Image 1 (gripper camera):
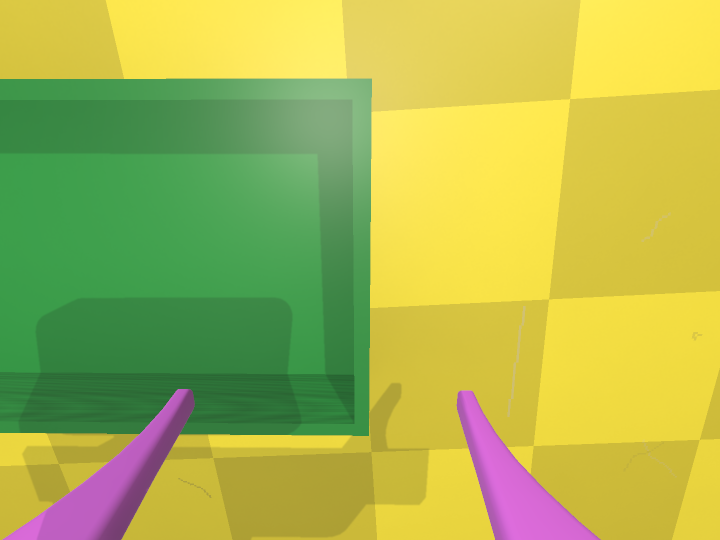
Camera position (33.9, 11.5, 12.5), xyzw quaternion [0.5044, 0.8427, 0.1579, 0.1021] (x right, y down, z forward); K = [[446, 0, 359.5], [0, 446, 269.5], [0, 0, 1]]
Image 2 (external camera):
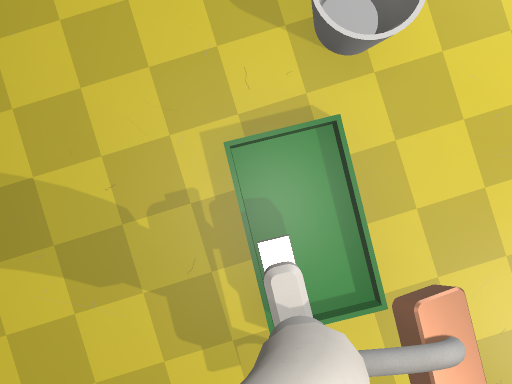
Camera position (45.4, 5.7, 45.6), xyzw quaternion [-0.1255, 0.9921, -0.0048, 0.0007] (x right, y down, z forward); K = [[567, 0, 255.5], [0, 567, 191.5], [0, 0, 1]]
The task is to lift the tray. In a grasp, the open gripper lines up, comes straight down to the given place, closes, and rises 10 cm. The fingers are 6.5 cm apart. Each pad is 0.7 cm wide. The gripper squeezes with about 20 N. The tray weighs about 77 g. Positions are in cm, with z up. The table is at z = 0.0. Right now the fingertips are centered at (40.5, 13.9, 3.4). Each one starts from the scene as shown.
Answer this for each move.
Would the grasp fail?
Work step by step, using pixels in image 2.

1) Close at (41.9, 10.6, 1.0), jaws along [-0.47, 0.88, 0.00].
Open fingertips: (273, 228) and (293, 308)
Their height above the table: 1.0 cm
Way in: clear.
Between the pads: nothing. They close 0.7 cm short of it.
Answer: Yes

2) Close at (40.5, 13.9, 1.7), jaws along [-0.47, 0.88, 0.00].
Open fingertips: (280, 274) and (300, 356)
Their height above the table: 1.7 cm
Way in: clear.
The fingers overlap it by 0.9 cm from their tips.
Width at the pads: 0.3 cm
Once gripped, the pads press on it head-on.
Weight: about 77 g
Center of mass: (303, 224), 7.9 cm horizontally from the middle of where it's gripped
The pads can hold that.
Answer: No
